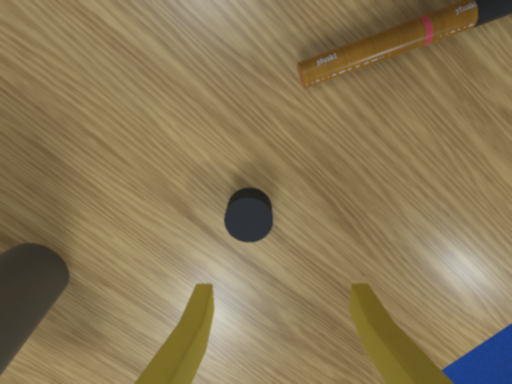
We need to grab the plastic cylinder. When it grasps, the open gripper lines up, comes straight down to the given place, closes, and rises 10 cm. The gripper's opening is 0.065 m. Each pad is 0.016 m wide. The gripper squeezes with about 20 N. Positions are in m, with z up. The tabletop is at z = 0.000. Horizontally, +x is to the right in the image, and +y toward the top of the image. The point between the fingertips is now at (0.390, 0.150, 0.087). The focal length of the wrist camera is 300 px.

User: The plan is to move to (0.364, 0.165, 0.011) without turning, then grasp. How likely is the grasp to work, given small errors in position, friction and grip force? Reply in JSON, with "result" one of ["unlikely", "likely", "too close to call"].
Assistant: {"result": "likely"}

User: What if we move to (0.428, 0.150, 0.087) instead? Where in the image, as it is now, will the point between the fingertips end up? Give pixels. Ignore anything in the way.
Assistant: (360, 299)

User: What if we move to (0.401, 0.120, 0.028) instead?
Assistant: (289, 278)

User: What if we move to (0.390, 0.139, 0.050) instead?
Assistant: (276, 273)

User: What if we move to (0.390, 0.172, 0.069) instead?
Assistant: (280, 239)
